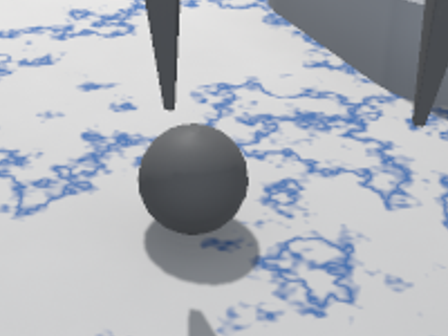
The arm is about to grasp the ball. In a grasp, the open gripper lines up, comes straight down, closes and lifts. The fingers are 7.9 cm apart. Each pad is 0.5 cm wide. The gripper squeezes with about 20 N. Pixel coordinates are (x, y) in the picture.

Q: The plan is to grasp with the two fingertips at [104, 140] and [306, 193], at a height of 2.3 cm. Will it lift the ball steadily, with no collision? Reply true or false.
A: true
